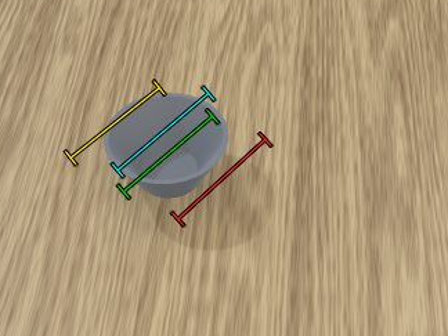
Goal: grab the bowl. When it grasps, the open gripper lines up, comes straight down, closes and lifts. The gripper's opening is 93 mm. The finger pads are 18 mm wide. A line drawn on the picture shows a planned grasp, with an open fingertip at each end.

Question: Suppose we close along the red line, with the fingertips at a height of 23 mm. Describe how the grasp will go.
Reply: It slips out as the fingers close.
